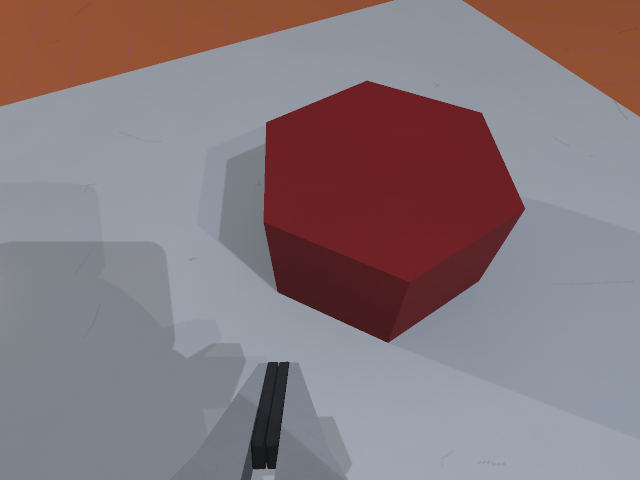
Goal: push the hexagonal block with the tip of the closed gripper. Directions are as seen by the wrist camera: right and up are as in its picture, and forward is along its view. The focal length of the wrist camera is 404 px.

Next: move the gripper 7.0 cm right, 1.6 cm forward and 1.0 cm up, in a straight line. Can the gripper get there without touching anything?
Yes.

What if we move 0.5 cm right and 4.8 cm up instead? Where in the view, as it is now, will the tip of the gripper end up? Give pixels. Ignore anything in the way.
[301, 173]

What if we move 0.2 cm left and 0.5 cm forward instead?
[273, 365]

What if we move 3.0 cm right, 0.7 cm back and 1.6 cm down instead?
[409, 453]

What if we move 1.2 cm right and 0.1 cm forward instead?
[329, 371]

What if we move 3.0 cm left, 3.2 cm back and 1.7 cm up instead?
[70, 330]
